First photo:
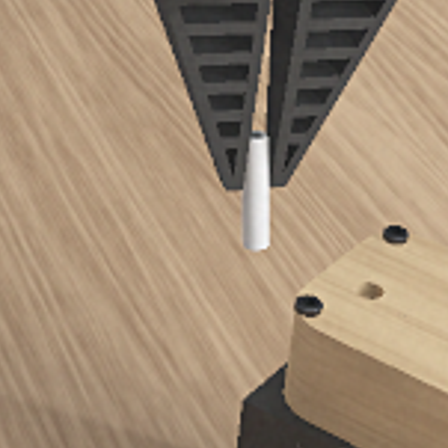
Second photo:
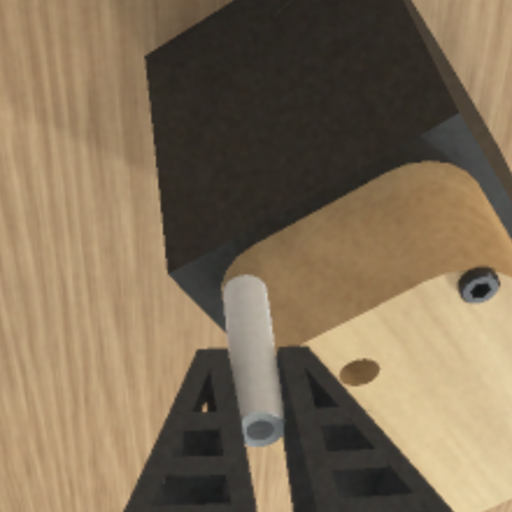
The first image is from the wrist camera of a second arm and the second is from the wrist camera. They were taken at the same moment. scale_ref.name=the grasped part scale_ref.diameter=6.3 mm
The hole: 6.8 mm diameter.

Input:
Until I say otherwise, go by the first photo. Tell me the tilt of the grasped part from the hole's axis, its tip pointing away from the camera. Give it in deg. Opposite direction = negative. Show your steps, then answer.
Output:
If it were straight, the grasped part would be seen about 57° from end-on
It's seen about 63° from end-on
Its tail end leans 63 - 57 = 6° further from the camera, so its tip points nearer to the camera
Final answer: -6
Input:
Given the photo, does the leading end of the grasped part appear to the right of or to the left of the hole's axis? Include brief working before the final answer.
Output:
Tip at (255, 244), hole at (369, 290)
Gap along the axis ≈ 1.7 mm
Pushed straight in, it lands at (255, 250)
Its miss has a component of 118.9 px to the left
Scale that way ≈ 4.23 px/mm
Offset = 118.9 / 4.23 = 28.1 mm
Final answer: left
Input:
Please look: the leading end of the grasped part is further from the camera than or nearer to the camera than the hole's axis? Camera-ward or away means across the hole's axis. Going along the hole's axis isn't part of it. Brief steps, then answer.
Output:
The first photo: tip at (255, 244), hole at (369, 290)
The second photo: tip at (244, 292), hole at (359, 372)
Let g be the gap along the axis, d the offset away from the first photo's camera, and s the offset to the right in the first photo
s ≈ -28.1 mm
In the first photo it looks 6.3 mm out along the axis: 0.83 g + 0.56 d + 0.03 s = 6.3
In the second photo it looks -15.2 mm out along the axis: 0.79 g - 0.44 d + 0.43 s = -15.2
Solving: g = 1.7 mm, d = 10.2 mm
Final answer: further
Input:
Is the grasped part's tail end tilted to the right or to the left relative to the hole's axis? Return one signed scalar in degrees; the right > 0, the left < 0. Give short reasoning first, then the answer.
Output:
Tip at (255, 244)
20 mm back along its center line: (254, 167)
If it were straight, that would be at (264, 172)
The difference has a component of 10.2 px to the left
At about 4.32 px/mm, that's 10.2 / 4.32 = 2.4 mm
Its tail end leans asin(2.4 / 20) = 7° that way, so its tip points to the right
Final answer: -7
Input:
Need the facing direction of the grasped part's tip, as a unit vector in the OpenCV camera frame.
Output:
[-0.02, 0.90, 0.43]
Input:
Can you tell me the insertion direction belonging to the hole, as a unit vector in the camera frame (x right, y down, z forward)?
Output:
[-0.14, 0.84, 0.52]
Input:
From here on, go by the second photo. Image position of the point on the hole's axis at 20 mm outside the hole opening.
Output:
(383, 473)
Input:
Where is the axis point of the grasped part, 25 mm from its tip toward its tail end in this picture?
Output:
(258, 412)
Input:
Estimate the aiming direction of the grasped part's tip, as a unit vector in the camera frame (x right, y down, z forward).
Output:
[0.07, -0.51, 0.86]
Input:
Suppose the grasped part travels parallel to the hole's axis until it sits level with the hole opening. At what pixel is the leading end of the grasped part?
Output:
(243, 284)
